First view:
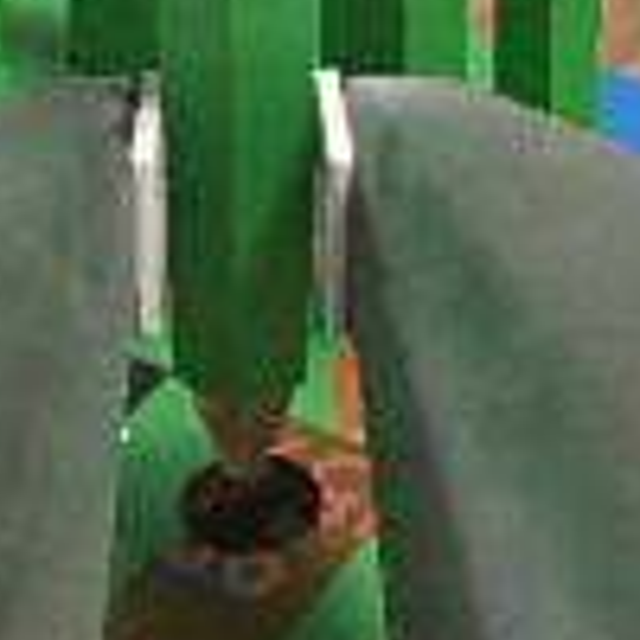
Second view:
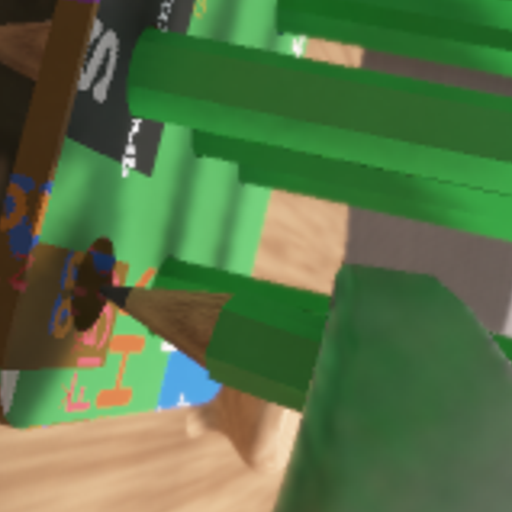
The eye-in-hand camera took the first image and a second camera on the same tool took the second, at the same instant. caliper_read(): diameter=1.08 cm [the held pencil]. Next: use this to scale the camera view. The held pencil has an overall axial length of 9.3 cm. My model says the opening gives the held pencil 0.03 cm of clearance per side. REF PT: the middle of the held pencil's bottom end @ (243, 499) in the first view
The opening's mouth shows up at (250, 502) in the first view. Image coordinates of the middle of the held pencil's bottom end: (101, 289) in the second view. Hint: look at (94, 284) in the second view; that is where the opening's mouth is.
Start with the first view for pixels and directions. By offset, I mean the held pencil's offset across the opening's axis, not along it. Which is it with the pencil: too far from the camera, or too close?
Too close to the camera, 1.2 mm.
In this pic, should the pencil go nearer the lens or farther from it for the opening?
Farther
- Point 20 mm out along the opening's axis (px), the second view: (256, 323)
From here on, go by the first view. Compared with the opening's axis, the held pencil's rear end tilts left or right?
Right
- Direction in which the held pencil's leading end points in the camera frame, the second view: [-0.93, -0.31, 0.21]
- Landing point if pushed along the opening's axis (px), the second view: (89, 286)
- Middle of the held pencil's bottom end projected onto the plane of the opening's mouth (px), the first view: (245, 513)
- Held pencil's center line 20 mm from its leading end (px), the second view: (259, 346)
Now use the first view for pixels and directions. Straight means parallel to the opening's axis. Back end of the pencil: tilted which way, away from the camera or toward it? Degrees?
Toward the camera, 4.8°
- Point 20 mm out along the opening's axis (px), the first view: (229, 301)
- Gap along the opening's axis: 1.5 mm
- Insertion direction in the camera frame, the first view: [0.07, 0.80, 0.60]
